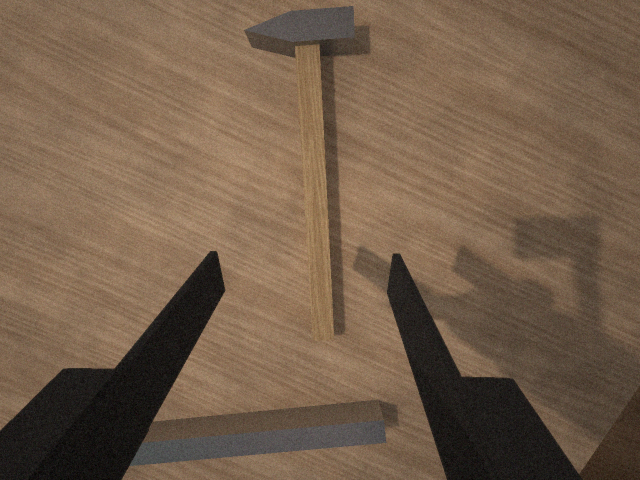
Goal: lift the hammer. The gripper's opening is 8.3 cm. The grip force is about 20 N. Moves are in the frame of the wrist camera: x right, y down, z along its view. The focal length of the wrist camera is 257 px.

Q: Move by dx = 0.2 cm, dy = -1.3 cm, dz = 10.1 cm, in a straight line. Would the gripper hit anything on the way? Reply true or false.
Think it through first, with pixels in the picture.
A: Path of the gripper's tip: (305, 272) to (314, 243)
Height above the table: 11.6 cm to 1.5 cm
Nothing is in the way.
Answer: false
